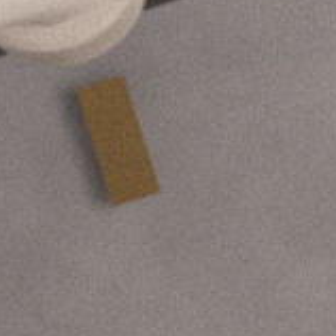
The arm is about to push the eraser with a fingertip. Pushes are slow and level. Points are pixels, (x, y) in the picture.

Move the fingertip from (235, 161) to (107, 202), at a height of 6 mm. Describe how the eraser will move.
It slides, and turns clockwise by about 45° (seen from above).
